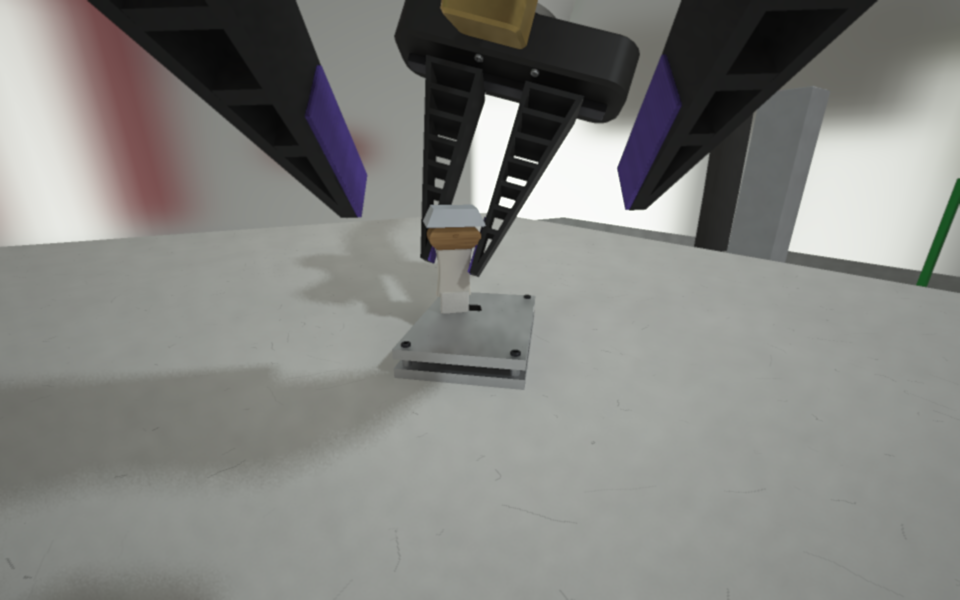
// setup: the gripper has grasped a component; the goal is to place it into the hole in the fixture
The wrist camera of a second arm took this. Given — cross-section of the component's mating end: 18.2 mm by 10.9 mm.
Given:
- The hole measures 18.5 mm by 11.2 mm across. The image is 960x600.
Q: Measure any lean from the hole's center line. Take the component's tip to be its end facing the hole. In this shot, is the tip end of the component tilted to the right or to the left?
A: It's tilted to the left.
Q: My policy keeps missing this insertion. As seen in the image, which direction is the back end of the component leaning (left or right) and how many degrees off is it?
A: Right, 2 degrees
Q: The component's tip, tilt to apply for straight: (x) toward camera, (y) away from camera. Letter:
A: x
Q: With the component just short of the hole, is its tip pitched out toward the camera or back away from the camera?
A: Back away from the camera
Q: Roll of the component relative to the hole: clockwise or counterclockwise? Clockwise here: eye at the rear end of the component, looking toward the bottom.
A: counterclockwise
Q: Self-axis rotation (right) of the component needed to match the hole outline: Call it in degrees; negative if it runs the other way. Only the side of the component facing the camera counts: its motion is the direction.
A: -25
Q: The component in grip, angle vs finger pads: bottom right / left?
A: right
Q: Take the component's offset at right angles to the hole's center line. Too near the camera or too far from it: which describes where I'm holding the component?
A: Too near the camera.
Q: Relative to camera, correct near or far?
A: Far
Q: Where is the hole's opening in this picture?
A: [468, 307]
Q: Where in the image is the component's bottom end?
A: [453, 309]
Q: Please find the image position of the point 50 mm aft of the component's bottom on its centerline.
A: [453, 234]
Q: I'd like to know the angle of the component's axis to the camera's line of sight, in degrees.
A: 65 degrees
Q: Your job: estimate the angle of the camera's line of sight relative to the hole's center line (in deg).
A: 70 degrees
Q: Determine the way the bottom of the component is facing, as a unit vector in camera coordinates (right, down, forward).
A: [-0.04, 0.91, 0.41]
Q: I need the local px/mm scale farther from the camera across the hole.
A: 0.5
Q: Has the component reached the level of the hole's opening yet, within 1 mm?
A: yes
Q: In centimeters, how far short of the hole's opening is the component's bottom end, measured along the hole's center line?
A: 0.1 cm
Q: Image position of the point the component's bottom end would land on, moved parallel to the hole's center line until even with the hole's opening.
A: [453, 310]
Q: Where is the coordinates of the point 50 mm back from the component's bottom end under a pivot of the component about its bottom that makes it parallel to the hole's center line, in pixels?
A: [451, 232]
